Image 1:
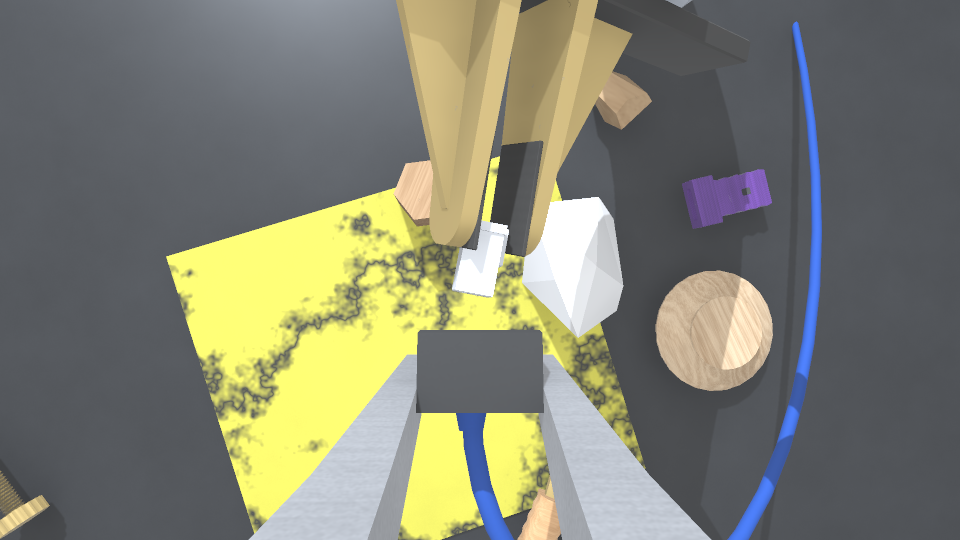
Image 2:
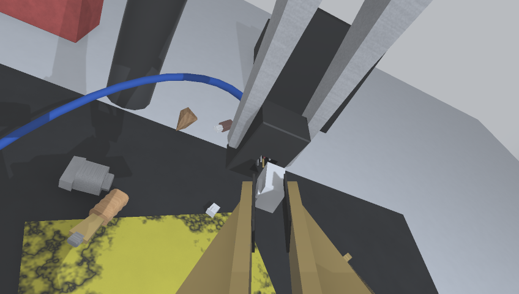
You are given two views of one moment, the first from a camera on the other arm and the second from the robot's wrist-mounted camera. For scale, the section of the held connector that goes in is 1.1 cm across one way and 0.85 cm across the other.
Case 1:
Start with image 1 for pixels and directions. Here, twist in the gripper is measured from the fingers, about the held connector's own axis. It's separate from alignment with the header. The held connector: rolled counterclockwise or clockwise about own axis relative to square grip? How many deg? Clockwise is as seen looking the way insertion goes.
23° clockwise
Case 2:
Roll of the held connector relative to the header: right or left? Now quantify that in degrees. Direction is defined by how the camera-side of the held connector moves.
7° right
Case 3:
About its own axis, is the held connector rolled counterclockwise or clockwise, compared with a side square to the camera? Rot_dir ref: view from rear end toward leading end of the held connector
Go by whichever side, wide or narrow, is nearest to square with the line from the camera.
Counterclockwise
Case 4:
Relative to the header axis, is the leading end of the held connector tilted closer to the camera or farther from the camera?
Farther
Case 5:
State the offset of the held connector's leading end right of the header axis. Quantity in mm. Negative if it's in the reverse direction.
0.0
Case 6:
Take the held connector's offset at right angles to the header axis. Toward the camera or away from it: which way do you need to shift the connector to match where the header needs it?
Away
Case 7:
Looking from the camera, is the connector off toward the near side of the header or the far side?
Near side
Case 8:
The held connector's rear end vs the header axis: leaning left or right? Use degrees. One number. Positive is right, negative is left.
10
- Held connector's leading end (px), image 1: (471, 294)
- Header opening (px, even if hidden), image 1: (471, 335)
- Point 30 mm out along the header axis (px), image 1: (471, 212)
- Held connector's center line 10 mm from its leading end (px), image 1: (479, 251)
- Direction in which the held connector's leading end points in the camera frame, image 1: [-0.18, 0.98, -0.06]
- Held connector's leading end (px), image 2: (271, 173)
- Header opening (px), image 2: (263, 165)
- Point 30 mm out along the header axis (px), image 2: (265, 221)
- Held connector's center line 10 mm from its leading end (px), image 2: (269, 189)
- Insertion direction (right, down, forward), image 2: [-0.03, -0.73, 0.68]
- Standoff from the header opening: 9.1 mm
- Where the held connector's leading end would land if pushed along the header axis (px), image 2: (270, 157)
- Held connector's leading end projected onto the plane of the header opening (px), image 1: (471, 333)
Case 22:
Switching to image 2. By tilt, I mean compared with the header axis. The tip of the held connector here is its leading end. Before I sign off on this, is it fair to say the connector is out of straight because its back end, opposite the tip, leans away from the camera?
No
